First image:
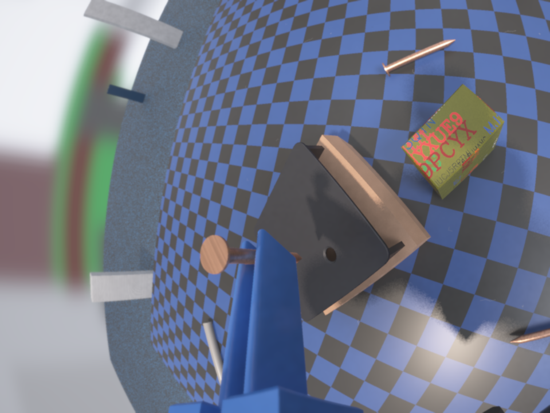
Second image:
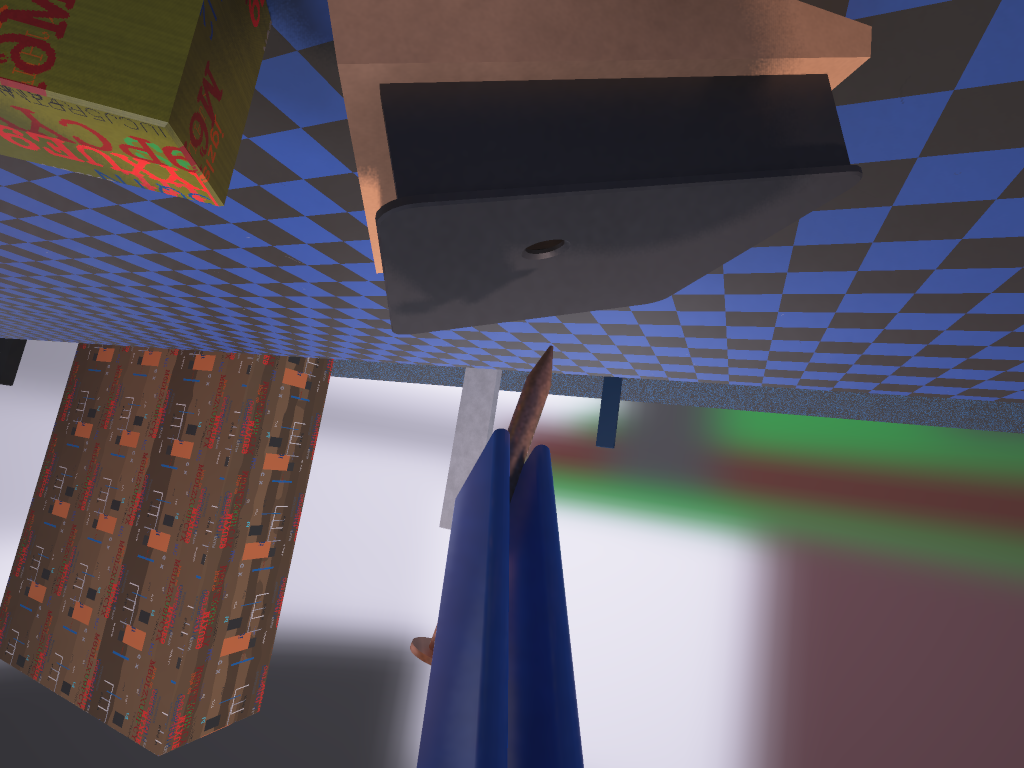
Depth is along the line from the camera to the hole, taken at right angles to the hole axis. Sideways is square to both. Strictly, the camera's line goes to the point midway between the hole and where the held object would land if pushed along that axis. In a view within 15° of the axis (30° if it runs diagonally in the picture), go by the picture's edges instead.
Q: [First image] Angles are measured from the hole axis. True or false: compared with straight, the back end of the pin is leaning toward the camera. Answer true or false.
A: true
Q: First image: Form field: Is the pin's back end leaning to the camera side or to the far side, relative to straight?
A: The back end leans 30° to the camera side.
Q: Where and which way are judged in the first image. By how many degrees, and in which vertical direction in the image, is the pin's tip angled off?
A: 8° down
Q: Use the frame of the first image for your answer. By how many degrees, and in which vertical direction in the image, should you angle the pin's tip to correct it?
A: 8° up
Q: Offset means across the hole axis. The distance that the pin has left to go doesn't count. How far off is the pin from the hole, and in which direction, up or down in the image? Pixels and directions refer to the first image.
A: 3.4 mm up
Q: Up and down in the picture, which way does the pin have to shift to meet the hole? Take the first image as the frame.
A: Down
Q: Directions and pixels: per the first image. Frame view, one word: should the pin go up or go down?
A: down
